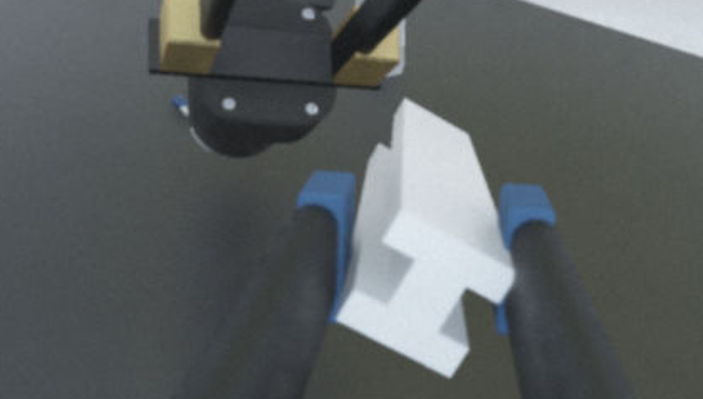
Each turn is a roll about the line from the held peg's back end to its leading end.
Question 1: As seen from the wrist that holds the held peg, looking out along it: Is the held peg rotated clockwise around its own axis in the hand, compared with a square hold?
Yes
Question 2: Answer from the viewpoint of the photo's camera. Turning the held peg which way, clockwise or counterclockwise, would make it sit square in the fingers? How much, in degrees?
Counterclockwise, 26°
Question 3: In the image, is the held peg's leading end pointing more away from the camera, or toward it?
Away
